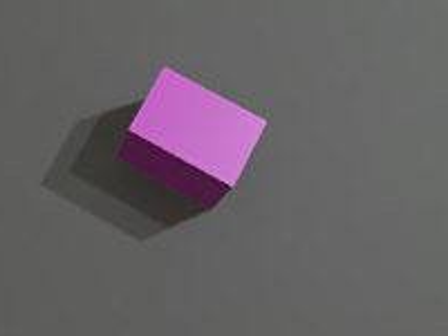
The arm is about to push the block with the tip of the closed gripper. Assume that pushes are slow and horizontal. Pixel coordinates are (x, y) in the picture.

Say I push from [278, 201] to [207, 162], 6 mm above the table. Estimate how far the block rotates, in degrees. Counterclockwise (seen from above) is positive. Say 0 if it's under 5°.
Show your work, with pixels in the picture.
In the picture, it goes mostly left.
The center of mass is at [188, 139]. Projected to the push's height, it's at [182, 149].
The push's line passes through the center of mass.
Pushing left, through the center of mass, slides it with almost no turn.
Answer: 0
